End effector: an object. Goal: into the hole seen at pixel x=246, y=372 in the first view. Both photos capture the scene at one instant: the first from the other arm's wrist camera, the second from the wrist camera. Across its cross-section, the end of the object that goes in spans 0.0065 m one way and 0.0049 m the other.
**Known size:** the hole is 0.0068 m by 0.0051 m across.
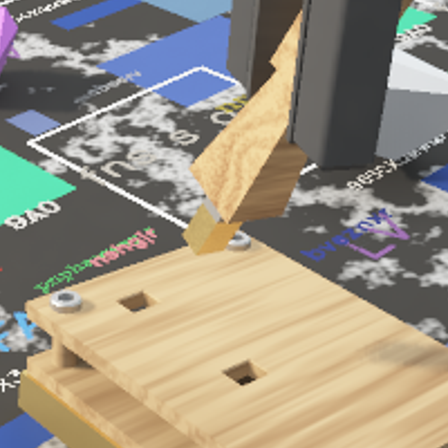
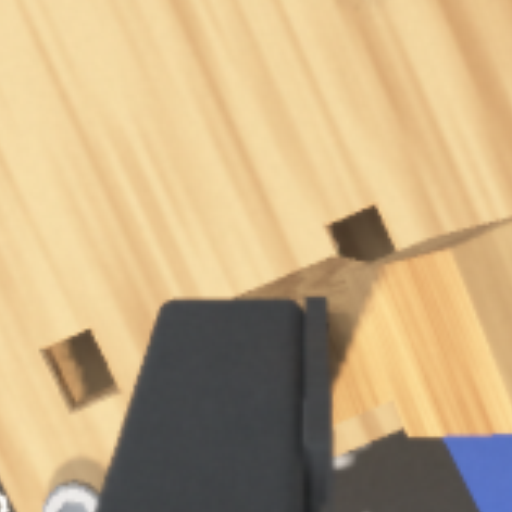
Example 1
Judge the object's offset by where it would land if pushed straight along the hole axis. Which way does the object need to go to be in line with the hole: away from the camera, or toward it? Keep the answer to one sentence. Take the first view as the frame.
It needs to go toward the camera.
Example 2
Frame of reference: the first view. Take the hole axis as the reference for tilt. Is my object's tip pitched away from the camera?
Yes.
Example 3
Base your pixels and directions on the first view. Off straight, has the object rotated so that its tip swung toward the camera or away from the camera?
Away from the camera
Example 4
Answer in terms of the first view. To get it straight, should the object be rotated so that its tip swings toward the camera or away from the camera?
Toward the camera
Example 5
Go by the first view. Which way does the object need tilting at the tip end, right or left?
Right
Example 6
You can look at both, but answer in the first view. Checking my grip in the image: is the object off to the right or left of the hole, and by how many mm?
Left, 10.2 mm
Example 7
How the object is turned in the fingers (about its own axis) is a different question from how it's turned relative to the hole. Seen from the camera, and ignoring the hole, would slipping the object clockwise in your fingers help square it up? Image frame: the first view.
Yes
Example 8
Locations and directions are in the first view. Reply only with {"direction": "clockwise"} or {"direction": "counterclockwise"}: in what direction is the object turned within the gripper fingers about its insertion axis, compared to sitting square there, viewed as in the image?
{"direction": "counterclockwise"}
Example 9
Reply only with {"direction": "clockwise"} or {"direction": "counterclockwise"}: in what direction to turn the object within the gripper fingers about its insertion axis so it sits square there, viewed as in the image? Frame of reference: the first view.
{"direction": "clockwise"}
